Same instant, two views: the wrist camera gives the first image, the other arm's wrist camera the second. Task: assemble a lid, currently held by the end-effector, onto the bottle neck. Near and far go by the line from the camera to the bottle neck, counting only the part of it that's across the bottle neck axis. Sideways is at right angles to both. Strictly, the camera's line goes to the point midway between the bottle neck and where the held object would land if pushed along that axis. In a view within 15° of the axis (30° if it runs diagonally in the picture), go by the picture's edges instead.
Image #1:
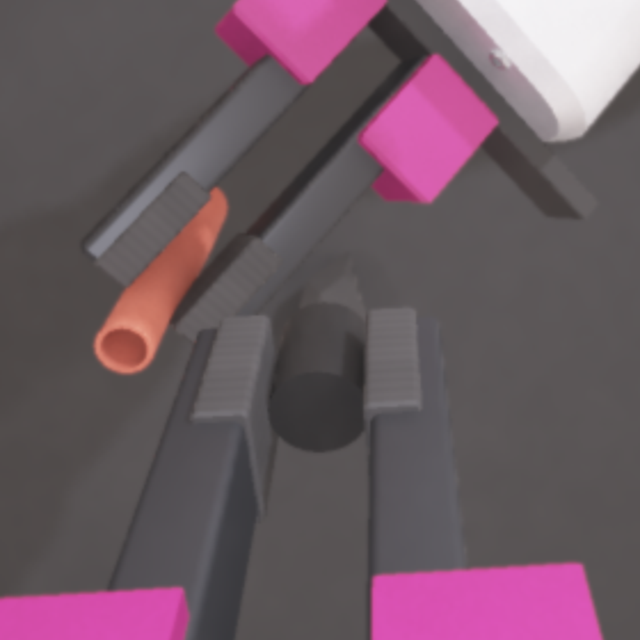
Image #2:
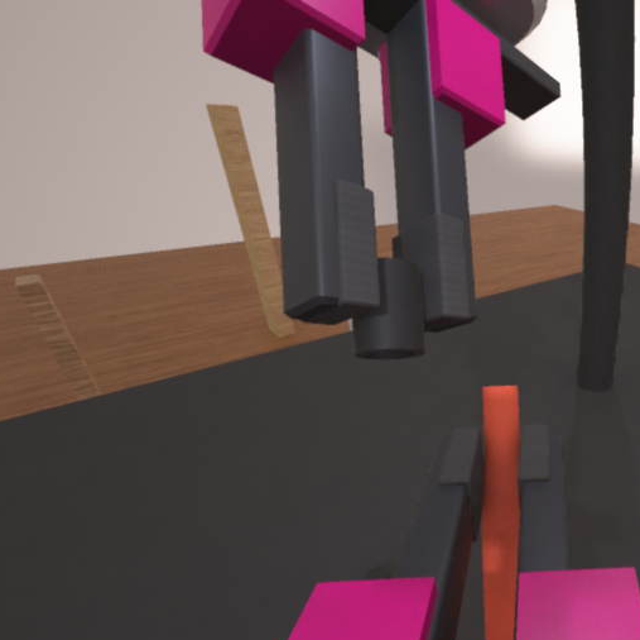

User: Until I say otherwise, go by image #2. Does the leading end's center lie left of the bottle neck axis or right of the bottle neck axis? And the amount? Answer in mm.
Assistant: Left, 27.2 mm
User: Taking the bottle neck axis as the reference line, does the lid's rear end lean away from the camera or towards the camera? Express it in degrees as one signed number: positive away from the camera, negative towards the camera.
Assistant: 4
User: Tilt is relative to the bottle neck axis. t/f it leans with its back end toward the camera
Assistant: false
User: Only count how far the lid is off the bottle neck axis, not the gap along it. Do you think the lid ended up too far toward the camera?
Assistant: Yes
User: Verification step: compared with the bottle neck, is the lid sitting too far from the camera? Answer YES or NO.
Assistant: NO
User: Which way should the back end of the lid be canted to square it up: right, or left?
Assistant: It should be canted right.
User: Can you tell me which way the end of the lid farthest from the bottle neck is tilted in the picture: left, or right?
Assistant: Left
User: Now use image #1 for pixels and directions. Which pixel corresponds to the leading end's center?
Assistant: [326, 339]
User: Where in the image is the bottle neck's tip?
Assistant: [124, 348]
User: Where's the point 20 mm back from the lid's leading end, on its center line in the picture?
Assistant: [318, 412]
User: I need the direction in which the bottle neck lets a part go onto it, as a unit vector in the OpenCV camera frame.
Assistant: [-0.06, -0.37, 0.93]
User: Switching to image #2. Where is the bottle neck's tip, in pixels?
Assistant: [500, 386]
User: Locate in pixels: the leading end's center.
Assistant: [390, 355]
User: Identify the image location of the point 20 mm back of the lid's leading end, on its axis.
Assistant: [385, 269]
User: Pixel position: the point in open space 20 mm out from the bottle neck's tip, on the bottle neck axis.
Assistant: [497, 319]
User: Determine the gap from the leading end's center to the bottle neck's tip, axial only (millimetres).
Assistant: 8.2 mm
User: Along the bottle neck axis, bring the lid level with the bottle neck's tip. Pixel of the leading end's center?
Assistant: [392, 390]
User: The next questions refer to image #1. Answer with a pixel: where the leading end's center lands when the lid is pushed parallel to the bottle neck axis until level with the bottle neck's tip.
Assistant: [328, 316]
